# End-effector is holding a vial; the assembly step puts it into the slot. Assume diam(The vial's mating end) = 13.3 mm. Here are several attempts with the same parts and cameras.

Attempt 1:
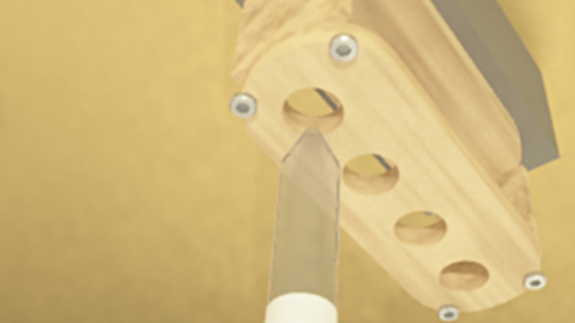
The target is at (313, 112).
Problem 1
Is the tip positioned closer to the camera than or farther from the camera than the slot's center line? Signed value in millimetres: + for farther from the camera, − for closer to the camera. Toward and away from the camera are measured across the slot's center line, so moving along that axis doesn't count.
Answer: 4.6
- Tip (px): (312, 131)
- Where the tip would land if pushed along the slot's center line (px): (313, 128)
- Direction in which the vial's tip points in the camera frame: [0.02, -0.78, 0.62]
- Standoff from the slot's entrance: 1.3 mm

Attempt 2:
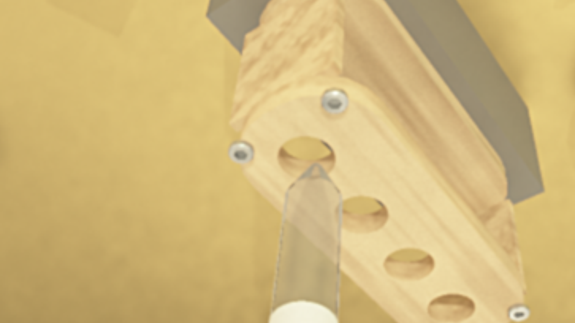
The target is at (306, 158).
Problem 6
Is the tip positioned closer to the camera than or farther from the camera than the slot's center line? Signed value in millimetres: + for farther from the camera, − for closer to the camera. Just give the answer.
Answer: 0.6
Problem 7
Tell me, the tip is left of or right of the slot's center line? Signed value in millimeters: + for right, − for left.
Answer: 2.5
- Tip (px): (316, 168)
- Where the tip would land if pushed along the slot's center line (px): (316, 161)
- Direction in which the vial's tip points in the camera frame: [0.02, -0.68, 0.73]
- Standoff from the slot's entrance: 2.6 mm

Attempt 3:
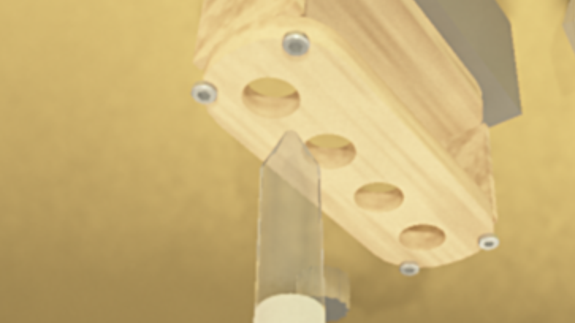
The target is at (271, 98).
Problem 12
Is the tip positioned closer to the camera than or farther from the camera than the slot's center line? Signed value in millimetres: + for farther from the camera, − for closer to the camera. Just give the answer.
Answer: -1.0
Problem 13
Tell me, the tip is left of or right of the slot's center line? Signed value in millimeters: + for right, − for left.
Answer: 5.4
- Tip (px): (290, 135)
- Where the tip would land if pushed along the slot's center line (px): (293, 98)
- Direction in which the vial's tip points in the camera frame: [-0.04, -0.77, 0.64]
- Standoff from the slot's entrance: 11.8 mm

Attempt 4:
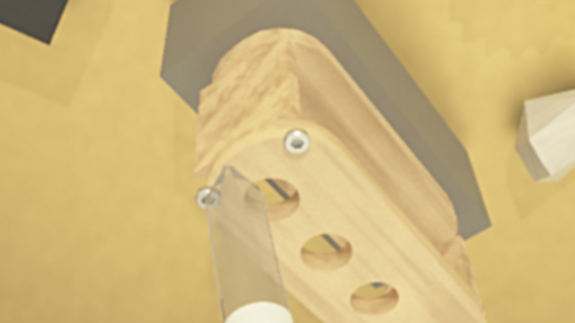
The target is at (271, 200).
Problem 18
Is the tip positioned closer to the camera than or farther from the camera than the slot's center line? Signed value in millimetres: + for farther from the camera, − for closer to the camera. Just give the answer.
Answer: -11.0
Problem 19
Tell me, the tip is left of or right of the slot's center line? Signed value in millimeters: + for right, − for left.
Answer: -10.5
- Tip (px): (228, 170)
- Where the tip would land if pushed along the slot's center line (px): (228, 164)
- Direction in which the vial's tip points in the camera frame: [-0.22, -0.67, 0.71]
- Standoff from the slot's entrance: 2.5 mm

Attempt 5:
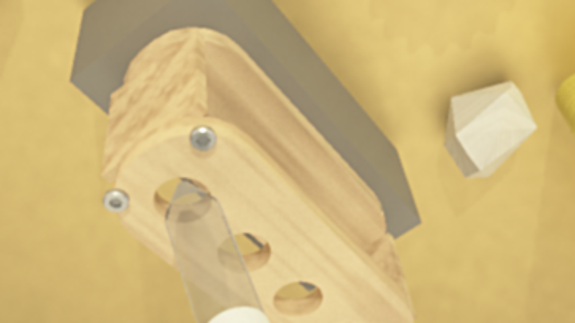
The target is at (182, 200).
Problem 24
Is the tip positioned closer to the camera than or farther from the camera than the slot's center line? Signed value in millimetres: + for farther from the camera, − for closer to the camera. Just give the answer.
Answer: -6.4
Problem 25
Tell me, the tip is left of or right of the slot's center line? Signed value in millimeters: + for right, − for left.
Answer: 0.1
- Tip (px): (183, 186)
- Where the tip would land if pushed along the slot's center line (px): (183, 179)
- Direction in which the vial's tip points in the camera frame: [-0.34, -0.62, 0.71]
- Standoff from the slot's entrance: 2.7 mm
